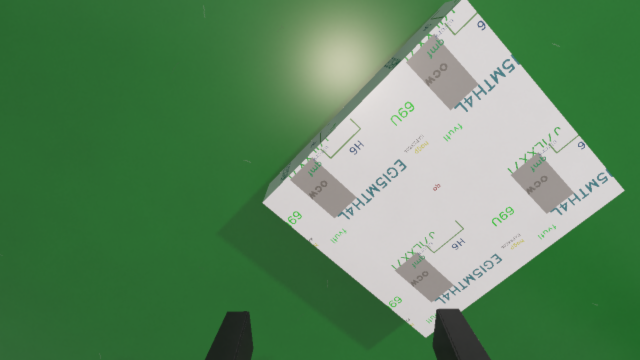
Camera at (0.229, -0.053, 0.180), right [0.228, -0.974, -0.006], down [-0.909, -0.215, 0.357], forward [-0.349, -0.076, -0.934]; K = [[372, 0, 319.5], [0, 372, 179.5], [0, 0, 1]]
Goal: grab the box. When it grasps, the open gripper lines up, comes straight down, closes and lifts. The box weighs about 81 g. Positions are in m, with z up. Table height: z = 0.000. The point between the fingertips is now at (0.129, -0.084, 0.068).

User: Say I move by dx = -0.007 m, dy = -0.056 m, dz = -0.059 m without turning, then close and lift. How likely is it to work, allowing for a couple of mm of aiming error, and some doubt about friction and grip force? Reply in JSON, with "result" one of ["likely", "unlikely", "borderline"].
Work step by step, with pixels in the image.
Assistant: Open fingertips: (369, 279) and (497, 277)
Their height above the table: 0.009 m
Way in: a finger hits the box at (373, 282).
Answer: {"result": "unlikely"}

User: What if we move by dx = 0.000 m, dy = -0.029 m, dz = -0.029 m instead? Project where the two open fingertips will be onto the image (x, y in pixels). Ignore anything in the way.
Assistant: (324, 296) and (476, 294)
